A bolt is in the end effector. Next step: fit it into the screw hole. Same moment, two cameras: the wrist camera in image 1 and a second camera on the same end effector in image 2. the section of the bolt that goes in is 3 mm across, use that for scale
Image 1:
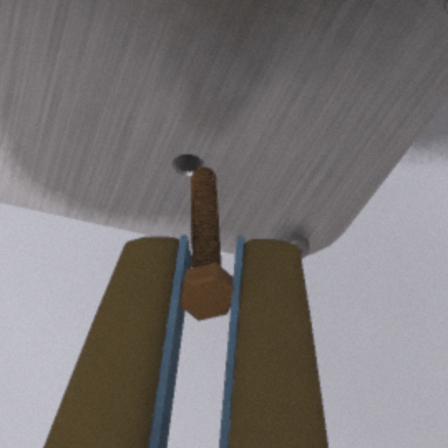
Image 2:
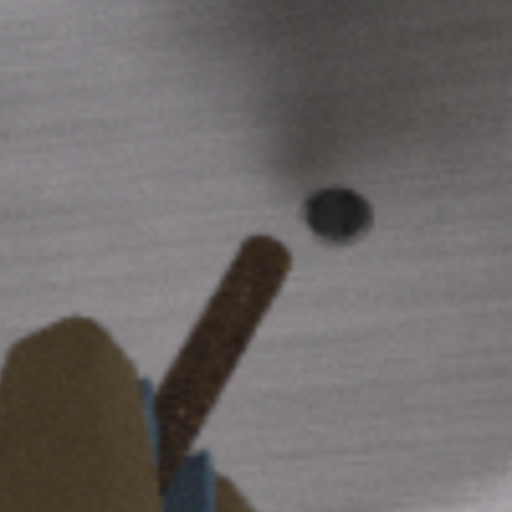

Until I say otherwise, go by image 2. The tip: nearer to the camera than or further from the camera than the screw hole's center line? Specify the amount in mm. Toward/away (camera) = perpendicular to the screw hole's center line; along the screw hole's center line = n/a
Nearer, 1 mm
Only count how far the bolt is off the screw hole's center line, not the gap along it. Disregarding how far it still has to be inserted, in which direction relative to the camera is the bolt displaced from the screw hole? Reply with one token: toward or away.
toward
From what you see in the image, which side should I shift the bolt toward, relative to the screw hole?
The right
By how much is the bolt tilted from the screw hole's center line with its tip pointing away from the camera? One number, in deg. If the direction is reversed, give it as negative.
-3
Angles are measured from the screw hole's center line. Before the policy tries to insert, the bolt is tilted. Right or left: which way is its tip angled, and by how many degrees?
Right, 20 degrees
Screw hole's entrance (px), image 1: (188, 165)
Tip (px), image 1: (203, 176)
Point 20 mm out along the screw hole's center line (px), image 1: (168, 313)
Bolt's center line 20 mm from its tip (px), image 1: (207, 290)
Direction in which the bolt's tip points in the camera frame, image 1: [-0.14, -0.38, 0.92]
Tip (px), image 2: (268, 254)
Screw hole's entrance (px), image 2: (336, 217)
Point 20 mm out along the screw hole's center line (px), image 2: (338, 476)
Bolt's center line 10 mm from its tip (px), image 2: (195, 380)
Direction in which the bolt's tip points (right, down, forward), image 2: [0.40, -0.62, 0.67]
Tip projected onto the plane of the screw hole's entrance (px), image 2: (269, 206)
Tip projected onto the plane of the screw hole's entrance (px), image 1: (206, 150)
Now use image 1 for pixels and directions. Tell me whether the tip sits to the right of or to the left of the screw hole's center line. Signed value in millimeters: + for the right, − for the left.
2
